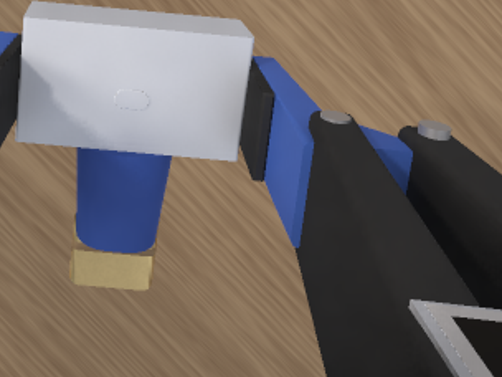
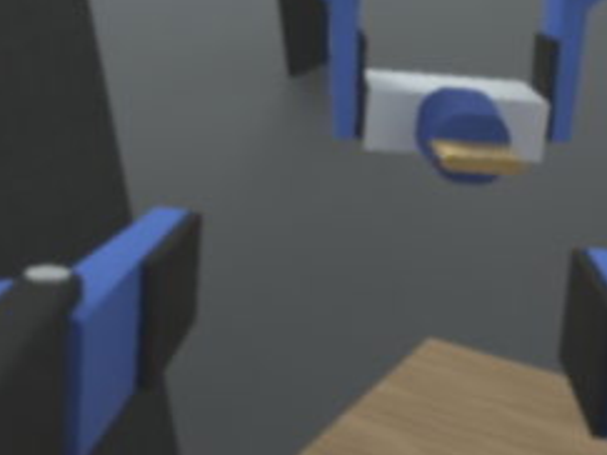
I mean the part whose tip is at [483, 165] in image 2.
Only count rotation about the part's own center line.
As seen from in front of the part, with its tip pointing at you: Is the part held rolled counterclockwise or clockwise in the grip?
Clockwise
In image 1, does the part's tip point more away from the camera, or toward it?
Away
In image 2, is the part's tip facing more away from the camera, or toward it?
Toward
